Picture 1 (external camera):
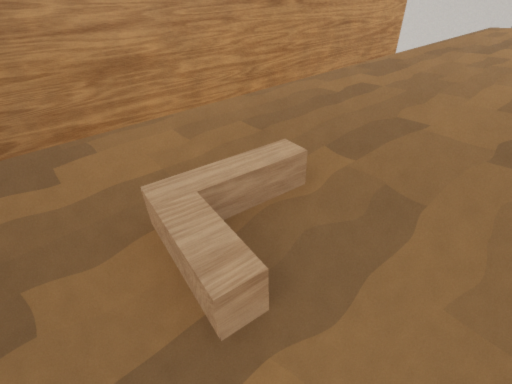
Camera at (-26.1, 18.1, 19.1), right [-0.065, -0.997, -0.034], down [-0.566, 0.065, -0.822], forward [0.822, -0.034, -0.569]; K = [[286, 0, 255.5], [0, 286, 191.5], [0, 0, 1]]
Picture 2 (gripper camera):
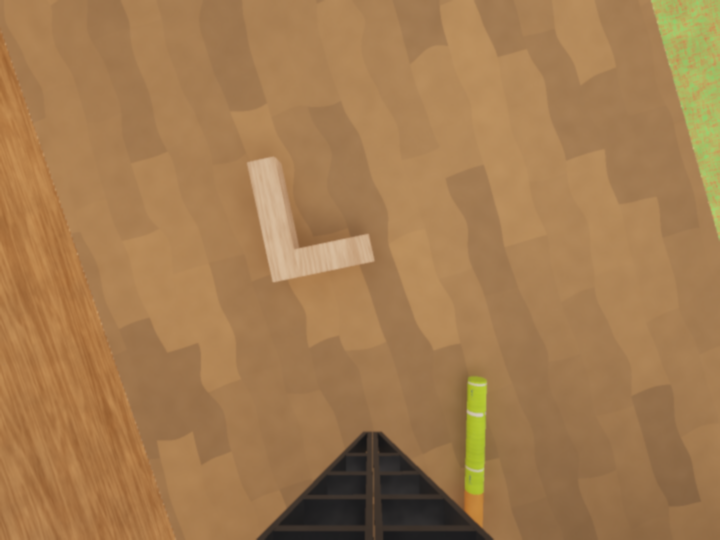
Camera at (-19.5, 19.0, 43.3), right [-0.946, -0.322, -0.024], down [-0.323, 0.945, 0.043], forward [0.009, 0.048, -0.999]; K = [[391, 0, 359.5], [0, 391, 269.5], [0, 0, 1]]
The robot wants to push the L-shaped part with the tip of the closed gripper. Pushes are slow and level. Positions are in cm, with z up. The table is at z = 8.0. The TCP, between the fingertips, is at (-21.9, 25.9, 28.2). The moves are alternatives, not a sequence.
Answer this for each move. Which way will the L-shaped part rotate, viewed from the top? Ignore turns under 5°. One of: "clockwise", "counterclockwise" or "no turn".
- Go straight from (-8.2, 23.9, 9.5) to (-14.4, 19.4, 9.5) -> counterclockwise
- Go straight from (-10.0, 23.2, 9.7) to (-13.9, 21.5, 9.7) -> counterclockwise
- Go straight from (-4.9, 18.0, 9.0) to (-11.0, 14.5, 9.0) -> clockwise
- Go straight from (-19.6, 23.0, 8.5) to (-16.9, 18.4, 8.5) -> counterclockwise
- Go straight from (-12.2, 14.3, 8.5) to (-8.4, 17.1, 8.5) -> counterclockwise
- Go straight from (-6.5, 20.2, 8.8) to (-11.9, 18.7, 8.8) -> clockwise
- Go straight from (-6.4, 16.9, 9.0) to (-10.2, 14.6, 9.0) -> clockwise
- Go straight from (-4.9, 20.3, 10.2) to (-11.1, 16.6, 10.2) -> clockwise
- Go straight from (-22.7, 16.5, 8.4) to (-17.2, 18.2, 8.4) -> no turn
